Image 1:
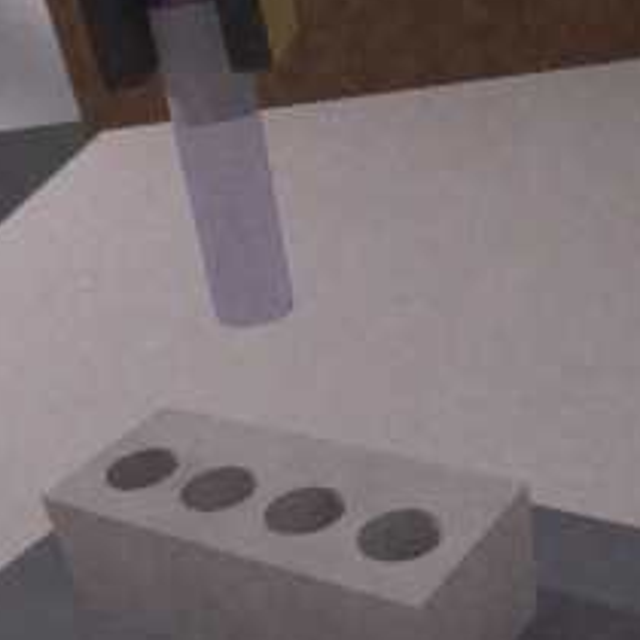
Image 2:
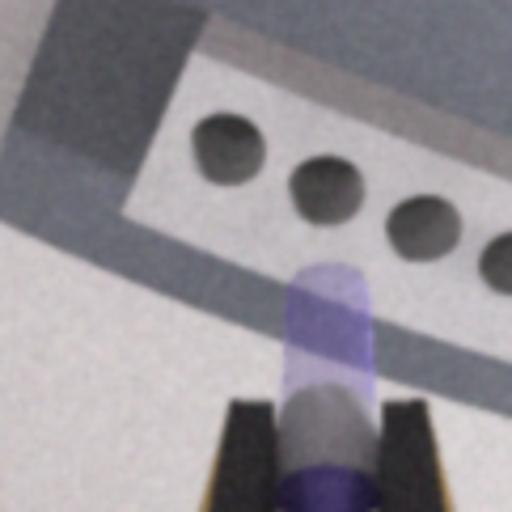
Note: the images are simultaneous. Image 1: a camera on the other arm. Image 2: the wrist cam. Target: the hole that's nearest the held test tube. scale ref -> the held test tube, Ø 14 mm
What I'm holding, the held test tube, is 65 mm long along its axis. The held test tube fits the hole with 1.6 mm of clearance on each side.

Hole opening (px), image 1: [304, 510]
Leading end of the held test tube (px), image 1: [256, 315]
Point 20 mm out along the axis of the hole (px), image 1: [284, 424]
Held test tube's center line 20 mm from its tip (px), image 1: [232, 198]
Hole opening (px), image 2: [326, 191]
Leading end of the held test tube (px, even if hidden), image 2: [328, 290]
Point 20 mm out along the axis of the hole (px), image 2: [326, 233]
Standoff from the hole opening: 42.2 mm
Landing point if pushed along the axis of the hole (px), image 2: [328, 191]
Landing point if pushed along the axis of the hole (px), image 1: [302, 510]
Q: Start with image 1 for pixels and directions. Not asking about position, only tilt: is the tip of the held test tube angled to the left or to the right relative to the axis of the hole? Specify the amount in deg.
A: Left, 1.9°
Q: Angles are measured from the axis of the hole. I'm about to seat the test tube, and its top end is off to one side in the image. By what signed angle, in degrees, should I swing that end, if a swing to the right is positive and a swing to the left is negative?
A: -1.9°
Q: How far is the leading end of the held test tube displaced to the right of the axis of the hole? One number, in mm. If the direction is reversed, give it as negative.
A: -0.5
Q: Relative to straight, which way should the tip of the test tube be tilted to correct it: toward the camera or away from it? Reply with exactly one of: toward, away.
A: away
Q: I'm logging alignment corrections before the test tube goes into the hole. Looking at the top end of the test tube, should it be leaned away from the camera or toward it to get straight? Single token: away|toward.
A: toward
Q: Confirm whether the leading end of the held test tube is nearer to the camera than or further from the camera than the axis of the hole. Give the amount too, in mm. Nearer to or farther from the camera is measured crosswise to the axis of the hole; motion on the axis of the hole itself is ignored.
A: Further, 0.2 mm
